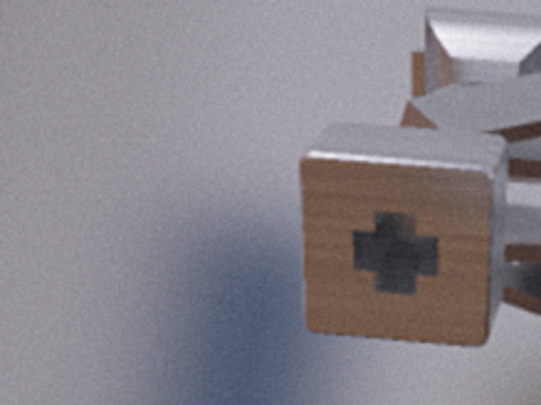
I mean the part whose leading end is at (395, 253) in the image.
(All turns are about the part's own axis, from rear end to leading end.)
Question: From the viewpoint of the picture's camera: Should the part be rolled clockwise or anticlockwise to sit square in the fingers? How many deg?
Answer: Clockwise, 15°
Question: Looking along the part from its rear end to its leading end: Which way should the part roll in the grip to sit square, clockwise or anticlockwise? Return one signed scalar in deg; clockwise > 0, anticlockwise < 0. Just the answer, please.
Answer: -15
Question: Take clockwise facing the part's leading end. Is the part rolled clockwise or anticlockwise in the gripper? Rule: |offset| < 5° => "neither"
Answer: Anticlockwise
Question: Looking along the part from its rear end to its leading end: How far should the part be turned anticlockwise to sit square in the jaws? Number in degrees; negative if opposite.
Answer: 15
